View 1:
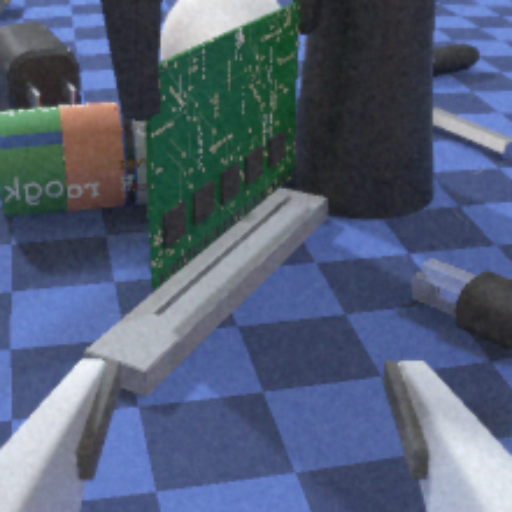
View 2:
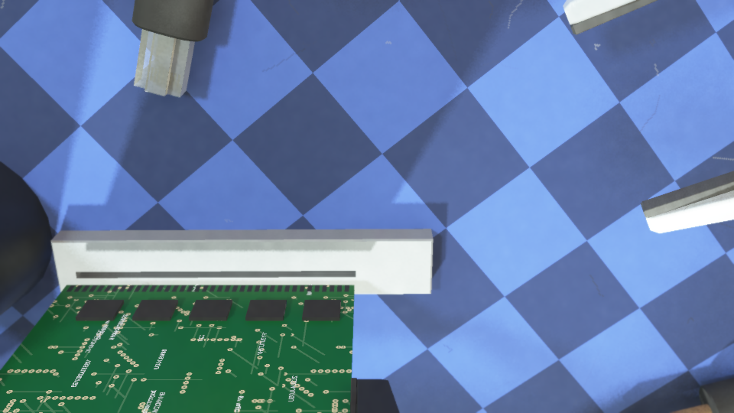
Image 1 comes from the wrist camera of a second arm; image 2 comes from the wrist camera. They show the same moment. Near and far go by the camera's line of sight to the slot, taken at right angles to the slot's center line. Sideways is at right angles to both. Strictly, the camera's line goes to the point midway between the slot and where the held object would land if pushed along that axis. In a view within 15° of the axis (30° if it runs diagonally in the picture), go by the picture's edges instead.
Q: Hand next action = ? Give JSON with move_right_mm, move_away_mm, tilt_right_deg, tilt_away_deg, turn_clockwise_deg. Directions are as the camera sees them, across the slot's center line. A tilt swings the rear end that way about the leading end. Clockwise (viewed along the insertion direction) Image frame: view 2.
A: {"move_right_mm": 0.0, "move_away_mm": -0.2, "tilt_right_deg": 0, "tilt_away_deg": 0, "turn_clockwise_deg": 0}

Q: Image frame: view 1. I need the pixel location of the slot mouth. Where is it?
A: (230, 248)

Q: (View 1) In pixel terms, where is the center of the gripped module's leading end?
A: (230, 226)

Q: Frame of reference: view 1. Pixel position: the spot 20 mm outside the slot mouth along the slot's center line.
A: (231, 182)

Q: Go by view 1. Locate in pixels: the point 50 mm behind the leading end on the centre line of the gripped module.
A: (232, 48)

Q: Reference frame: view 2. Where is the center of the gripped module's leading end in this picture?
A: (210, 287)

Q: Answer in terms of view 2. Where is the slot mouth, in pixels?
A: (215, 274)

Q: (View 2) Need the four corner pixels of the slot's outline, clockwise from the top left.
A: (80, 271), (351, 270), (351, 277), (81, 278)

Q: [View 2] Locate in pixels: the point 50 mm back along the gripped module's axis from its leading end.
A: (163, 404)

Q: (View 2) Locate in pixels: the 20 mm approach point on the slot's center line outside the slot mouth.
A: (201, 311)

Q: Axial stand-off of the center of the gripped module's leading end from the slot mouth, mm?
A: 6.9 mm

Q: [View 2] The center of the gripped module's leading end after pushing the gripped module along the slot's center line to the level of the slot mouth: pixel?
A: (215, 275)

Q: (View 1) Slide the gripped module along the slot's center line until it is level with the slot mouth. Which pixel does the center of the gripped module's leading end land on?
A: (230, 248)
